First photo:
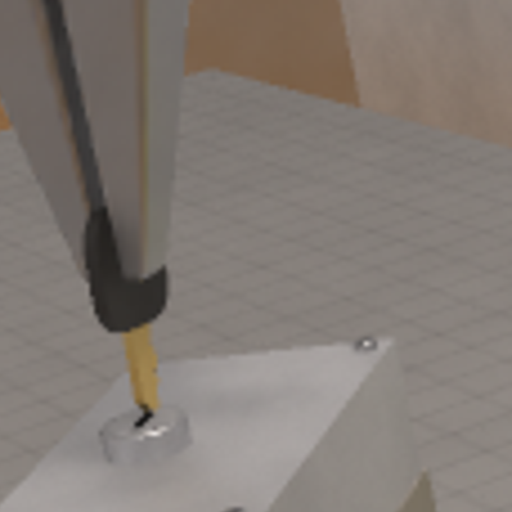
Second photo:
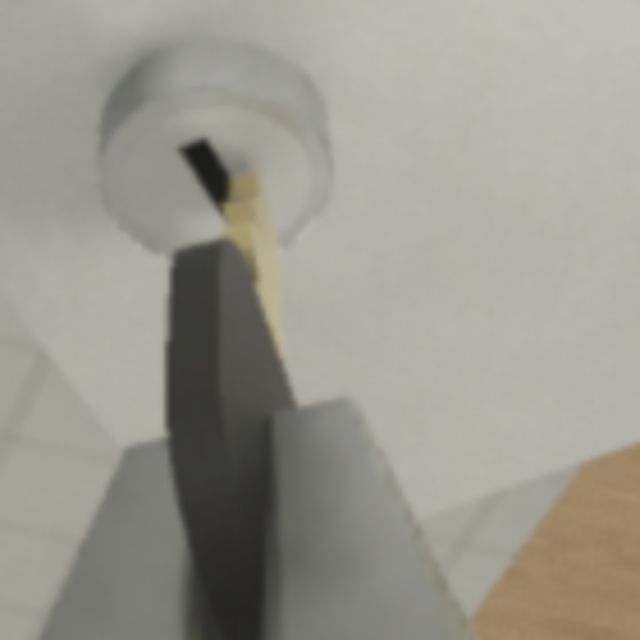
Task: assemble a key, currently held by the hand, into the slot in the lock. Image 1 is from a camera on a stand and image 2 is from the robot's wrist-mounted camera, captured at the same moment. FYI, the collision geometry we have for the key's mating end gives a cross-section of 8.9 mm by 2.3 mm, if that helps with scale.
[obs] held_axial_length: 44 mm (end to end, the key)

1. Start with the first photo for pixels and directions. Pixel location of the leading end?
[152, 410]

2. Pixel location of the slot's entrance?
[142, 421]

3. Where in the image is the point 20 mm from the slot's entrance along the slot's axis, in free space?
[122, 331]

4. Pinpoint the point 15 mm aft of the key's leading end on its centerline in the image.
[139, 340]

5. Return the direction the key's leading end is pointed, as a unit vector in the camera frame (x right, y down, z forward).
[0.15, 0.97, 0.18]

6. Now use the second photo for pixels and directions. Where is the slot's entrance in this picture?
[217, 181]

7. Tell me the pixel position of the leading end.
[249, 188]

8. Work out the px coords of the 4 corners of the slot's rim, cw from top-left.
[176, 147], [206, 135], [256, 215], [227, 226]

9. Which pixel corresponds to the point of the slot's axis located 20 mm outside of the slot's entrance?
[226, 370]

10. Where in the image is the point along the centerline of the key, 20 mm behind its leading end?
[251, 359]

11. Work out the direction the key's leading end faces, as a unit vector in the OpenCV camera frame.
[-0.02, -0.49, 0.87]

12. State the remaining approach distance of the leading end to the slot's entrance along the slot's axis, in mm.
2.2 mm

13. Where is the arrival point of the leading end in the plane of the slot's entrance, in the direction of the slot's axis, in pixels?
[247, 170]

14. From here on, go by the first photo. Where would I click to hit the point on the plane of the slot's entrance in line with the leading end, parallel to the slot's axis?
[154, 420]

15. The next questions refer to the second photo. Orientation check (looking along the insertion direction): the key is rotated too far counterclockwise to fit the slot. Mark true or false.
False

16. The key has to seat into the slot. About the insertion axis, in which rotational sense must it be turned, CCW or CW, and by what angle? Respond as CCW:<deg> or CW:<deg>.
CCW:10

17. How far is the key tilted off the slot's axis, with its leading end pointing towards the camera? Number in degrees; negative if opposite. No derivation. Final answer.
-6

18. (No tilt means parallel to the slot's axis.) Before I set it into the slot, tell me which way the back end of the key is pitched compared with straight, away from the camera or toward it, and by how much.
Toward the camera by 6°

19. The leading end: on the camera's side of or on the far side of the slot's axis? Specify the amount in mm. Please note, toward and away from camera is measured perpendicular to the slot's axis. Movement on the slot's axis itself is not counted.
1.0 mm to the camera's side

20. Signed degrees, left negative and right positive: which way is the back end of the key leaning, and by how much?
-2°

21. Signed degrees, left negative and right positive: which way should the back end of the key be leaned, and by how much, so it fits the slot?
+2°

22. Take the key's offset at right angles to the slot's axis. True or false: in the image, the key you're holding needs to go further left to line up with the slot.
True

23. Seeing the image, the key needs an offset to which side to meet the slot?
The left

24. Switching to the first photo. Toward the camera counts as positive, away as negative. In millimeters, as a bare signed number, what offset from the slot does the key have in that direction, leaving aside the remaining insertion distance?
1.1
